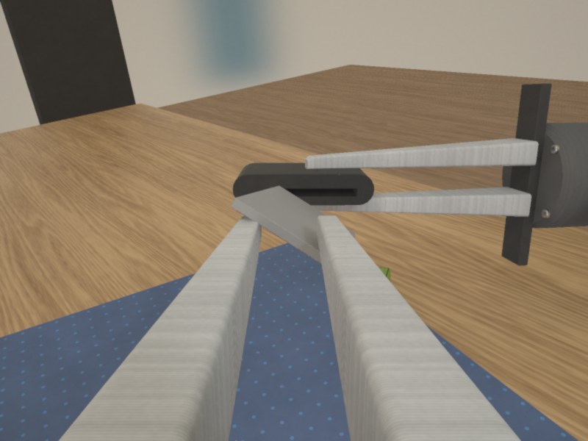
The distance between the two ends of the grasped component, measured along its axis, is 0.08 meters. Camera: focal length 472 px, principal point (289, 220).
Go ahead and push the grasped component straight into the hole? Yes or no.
No. Tilt the grasped component's tail end 8° right and 8° toward the bottom of the picture, pivoting on its tip. Twist it 31° counterclockwise, as seen from its tail end. Move the grasped component 6.1 mm toward the top of the picture. Then push it straight in.
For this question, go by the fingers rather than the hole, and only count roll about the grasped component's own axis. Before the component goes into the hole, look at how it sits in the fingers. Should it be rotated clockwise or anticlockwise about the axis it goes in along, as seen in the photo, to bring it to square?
It should be rotated anticlockwise.
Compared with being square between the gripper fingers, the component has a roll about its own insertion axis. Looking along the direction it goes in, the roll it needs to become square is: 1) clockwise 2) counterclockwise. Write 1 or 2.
2
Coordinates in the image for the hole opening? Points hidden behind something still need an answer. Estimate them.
(314, 192)
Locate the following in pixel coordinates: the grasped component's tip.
(315, 212)
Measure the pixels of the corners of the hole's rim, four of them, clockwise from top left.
(270, 188), (357, 188), (357, 196), (270, 196)
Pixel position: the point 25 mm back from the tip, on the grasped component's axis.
(310, 218)
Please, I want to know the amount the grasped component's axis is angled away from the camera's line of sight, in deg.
7
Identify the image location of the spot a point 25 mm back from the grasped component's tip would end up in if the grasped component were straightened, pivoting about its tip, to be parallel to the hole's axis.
(318, 226)
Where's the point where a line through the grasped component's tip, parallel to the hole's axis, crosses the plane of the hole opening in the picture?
(313, 204)
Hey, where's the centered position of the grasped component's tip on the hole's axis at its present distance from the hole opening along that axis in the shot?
(315, 198)
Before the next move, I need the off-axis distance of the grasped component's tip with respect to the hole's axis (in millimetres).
6.1
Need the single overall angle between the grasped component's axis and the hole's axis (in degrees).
11
